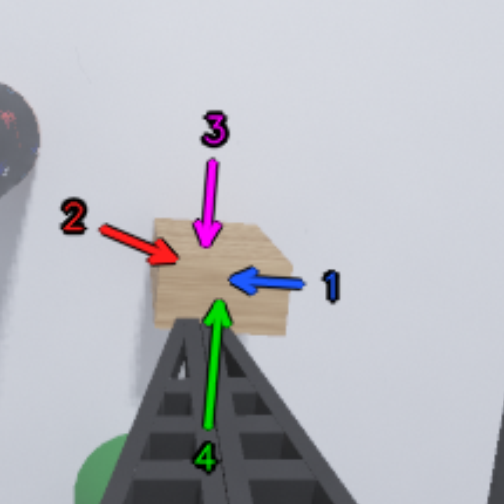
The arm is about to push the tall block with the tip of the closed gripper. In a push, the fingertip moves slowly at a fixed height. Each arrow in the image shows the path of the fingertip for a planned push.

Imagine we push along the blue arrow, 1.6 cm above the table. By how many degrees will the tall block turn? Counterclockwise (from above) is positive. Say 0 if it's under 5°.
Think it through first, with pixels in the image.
The push goes from (300, 284) to (234, 279).
In the image, it goes mostly left.
The center of mass is at (211, 269). Projected to the push's height, it's at (206, 258).
The push's line passes below the center of mass.
Pushing left, below the center of mass, turns it clockwise.
Answer: -23
